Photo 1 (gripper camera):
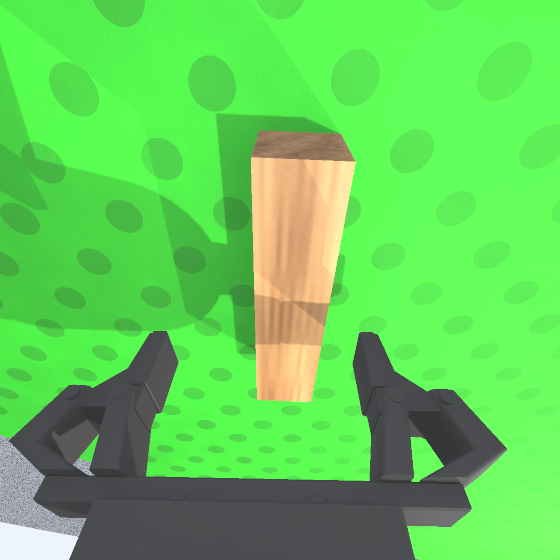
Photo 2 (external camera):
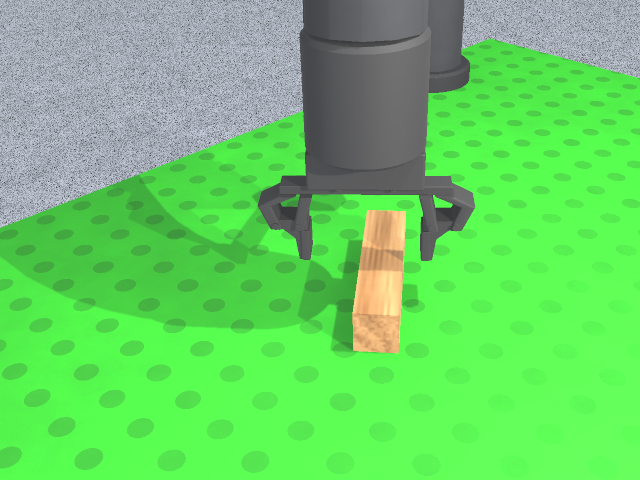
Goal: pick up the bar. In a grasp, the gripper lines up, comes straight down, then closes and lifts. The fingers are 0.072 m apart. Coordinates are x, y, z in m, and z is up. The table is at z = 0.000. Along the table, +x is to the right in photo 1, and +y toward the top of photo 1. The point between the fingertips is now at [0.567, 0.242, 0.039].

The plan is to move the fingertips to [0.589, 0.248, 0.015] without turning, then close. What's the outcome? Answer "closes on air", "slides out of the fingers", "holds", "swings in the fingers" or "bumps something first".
holds
